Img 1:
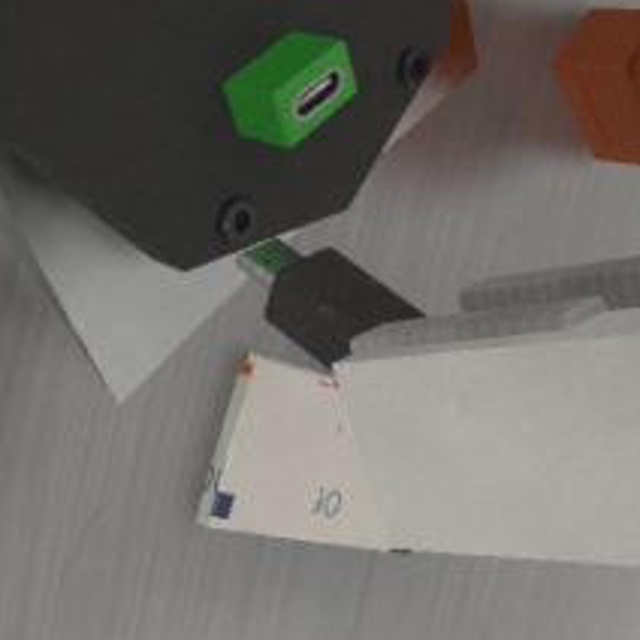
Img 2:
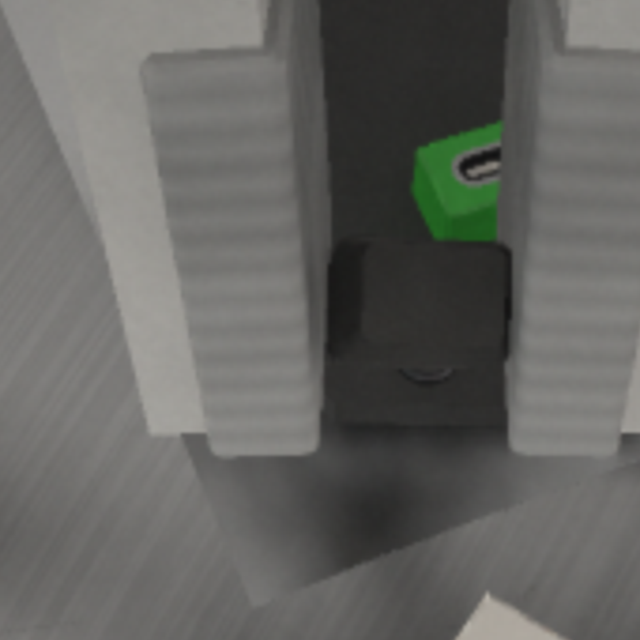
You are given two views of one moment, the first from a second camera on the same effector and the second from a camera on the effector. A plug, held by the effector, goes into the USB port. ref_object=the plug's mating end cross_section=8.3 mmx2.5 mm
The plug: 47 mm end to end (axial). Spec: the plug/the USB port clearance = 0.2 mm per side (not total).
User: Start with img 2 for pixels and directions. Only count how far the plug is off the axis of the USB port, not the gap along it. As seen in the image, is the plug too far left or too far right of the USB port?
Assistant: Too far left
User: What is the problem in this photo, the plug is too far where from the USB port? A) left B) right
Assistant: A
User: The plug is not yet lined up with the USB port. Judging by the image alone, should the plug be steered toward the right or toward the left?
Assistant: Toward the right
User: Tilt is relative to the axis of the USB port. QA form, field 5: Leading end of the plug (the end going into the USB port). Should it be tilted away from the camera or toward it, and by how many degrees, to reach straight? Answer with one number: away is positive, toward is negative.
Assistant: -18°
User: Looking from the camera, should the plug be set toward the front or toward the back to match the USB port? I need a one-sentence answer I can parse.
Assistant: It should be set toward the back.
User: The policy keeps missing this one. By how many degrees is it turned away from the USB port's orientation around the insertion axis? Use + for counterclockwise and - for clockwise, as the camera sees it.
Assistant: -23°
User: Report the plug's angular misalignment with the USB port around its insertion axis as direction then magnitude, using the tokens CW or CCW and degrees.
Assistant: CW 23
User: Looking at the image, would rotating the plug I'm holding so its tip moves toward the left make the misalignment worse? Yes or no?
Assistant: Yes
